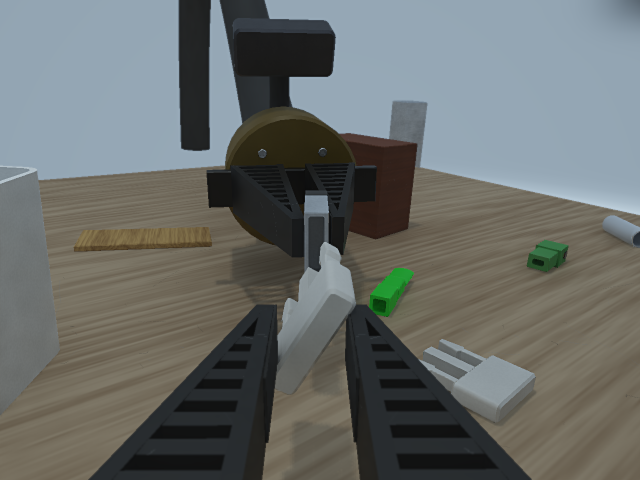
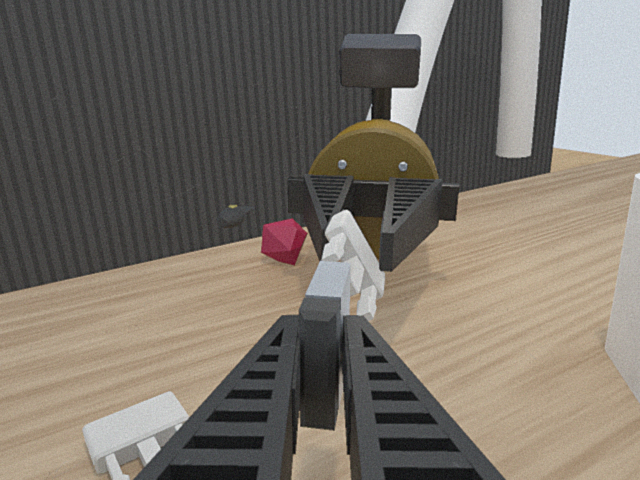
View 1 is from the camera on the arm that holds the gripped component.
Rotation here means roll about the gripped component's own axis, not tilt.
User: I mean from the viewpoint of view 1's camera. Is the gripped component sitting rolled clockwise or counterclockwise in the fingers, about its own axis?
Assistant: Clockwise
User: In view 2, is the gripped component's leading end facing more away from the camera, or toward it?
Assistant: Toward
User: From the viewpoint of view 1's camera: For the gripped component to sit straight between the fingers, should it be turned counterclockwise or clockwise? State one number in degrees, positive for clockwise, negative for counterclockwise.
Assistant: -30
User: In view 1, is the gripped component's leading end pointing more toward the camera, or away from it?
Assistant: Away
